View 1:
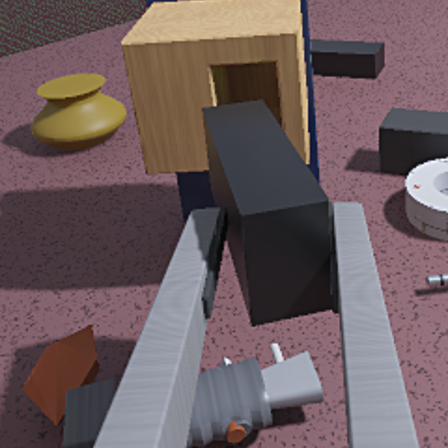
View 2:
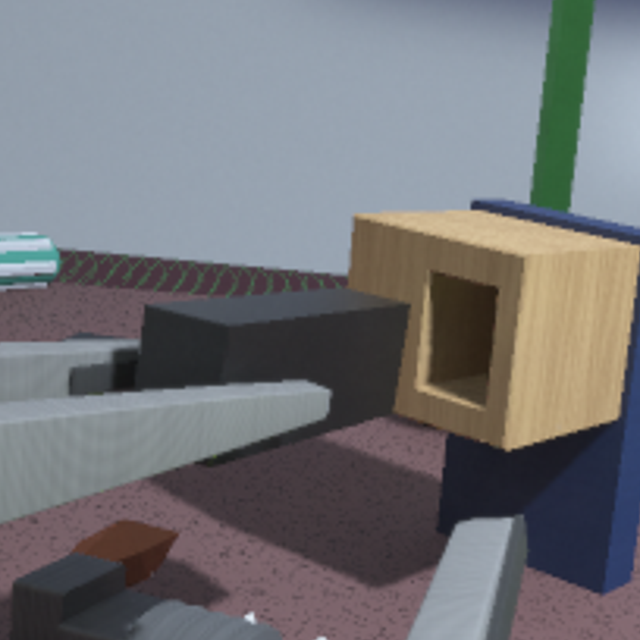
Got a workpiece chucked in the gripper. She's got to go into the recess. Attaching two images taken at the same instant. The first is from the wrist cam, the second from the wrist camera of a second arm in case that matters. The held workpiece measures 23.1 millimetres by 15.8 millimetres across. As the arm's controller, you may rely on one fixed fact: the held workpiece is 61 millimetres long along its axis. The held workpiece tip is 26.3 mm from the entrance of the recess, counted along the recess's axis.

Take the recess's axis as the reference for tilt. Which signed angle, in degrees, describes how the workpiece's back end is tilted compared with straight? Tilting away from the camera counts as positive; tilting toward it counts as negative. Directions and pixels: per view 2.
-16°
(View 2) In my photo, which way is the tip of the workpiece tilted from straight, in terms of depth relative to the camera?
Away from the camera
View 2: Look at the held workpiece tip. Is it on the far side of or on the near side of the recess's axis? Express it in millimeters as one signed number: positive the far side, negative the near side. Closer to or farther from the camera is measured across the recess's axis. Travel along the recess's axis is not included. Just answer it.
0.8
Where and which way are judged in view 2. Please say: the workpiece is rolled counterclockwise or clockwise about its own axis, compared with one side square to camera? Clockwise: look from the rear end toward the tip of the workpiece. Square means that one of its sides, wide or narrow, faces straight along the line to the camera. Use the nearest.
Clockwise
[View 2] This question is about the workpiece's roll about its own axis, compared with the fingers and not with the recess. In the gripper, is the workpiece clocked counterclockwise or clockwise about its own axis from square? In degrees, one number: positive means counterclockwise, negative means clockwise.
1
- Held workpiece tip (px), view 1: (236, 144)
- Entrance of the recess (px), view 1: (248, 106)
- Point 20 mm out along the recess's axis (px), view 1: (242, 135)
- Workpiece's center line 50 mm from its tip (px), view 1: (277, 235)
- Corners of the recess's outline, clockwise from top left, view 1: (210, 67), (276, 62), (283, 143), (221, 147)
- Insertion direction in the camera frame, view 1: [0.00, -0.40, 0.91]
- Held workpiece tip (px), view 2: (368, 350)
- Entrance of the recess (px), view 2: (456, 339)
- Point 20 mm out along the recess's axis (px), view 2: (392, 349)
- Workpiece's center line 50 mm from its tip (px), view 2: (218, 378)
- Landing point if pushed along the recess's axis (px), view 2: (453, 337)
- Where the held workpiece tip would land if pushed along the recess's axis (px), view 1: (244, 105)
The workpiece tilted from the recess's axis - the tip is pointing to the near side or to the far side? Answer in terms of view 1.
Far side
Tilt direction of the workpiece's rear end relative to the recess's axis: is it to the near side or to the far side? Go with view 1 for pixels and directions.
Near side
